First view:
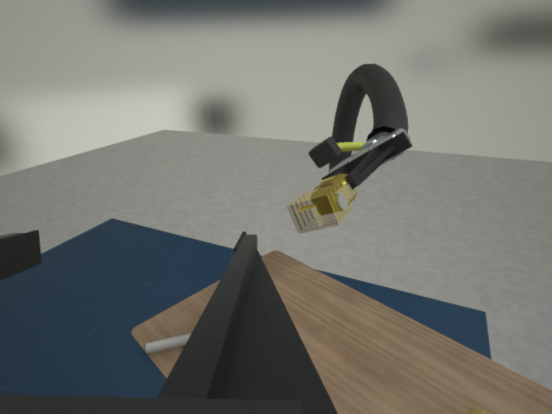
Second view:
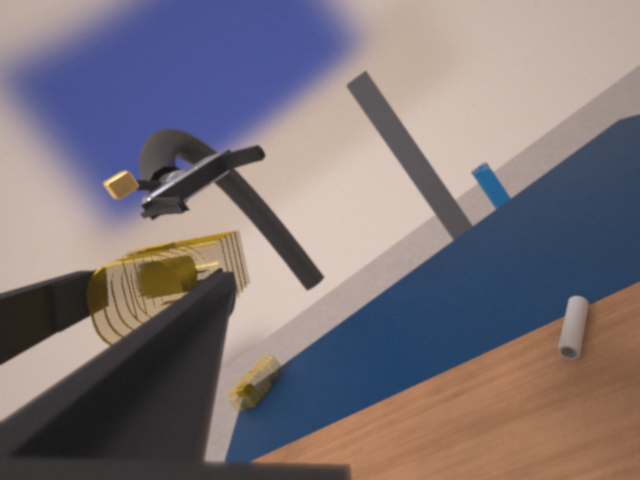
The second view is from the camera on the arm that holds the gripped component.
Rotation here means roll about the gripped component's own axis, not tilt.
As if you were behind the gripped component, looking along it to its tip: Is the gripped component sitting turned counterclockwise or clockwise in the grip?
counterclockwise
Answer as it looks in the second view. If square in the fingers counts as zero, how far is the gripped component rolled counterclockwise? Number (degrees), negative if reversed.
10.6
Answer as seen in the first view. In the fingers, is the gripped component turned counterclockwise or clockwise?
clockwise
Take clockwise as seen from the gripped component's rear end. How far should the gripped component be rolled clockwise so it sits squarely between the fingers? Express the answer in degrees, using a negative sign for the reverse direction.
10.6
